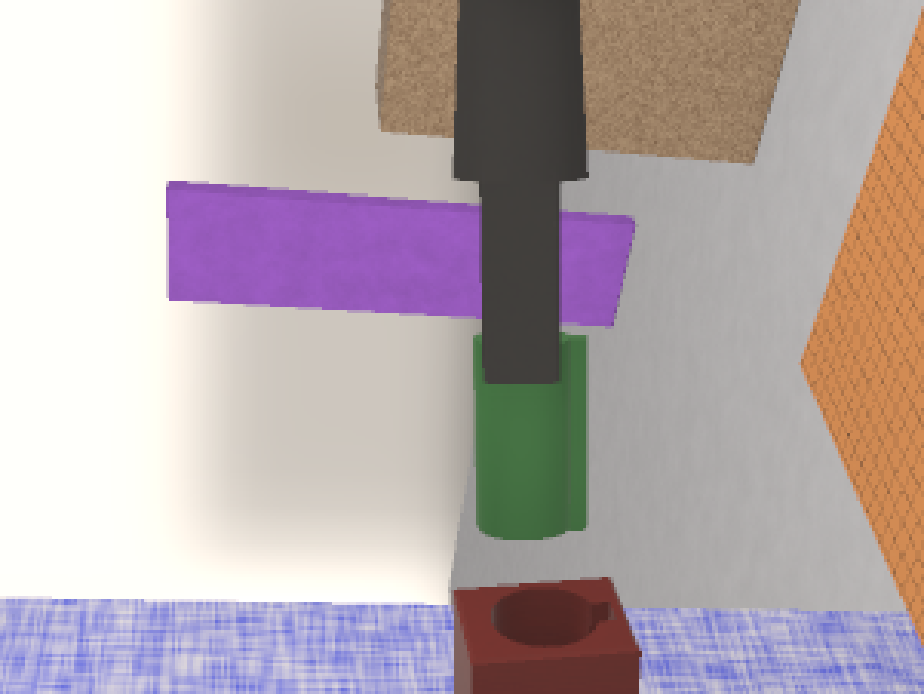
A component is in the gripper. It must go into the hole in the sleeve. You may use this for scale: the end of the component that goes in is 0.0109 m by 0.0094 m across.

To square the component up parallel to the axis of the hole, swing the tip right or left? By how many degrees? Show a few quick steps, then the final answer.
Tip at (524, 527)
30 mm back along its center line: (521, 216)
If it were straight, that would be at (529, 231)
The difference has a component of 9.8 px left
At about 11.12 px/mm, that's 9.8 / 11.12 = 0.9 mm
Its tail end leans asin(0.9 / 30) = 2° that way, so its tip points right
Answer: 2° left

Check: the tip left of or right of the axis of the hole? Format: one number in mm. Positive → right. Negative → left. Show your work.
Tip at (524, 527), hole at (544, 616)
Gap along the axis ≈ 3.7 mm
Pushed straight in, it lands at (523, 559)
Its miss has a component of 22.5 px left
Scale that way ≈ 10.33 px/mm
Offset = 22.5 / 10.33 = 2.2 mm
Answer: -2.2

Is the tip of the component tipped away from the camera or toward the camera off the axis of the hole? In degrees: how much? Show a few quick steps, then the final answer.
If it were straight, the component would be seen about 60° from end-on
It's seen about 73° from end-on
Its tail end leans 73 - 60 = 13° away from the camera, so its tip points toward the camera
Answer: 13° toward

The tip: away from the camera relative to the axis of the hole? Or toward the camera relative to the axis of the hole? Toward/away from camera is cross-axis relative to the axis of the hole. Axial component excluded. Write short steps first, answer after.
Tip at (524, 527), hole at (544, 616)
Gap along the axis ≈ 3.7 mm
Pushed straight in, it lands at (523, 559)
Its miss has a component of 56.5 px away from the camera
Scale that way ≈ 5.52 px/mm
Offset = 56.5 / 5.52 = 10.2 mm
Answer: Away

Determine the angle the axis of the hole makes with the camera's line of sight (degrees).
57

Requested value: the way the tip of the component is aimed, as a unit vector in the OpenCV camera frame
[0.00, 0.95, 0.31]

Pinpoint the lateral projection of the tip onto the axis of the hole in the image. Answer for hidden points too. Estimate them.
(545, 582)
